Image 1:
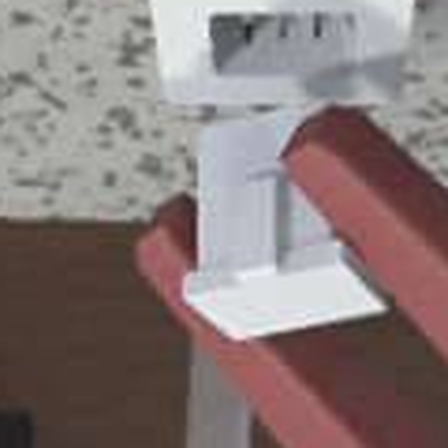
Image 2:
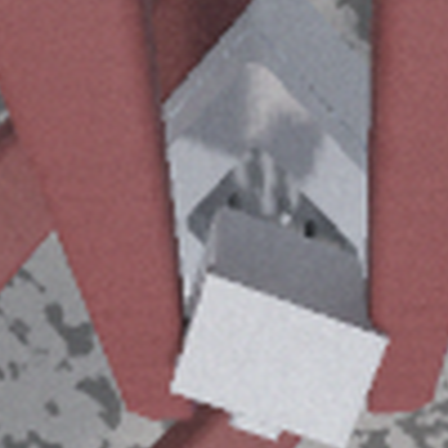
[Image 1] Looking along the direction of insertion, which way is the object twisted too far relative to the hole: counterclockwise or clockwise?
counterclockwise

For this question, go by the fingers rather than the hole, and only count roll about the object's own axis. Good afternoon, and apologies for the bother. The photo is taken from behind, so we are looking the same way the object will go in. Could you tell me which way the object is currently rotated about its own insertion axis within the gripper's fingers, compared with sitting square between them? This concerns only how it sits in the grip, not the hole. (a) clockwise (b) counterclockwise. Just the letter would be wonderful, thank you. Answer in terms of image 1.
a
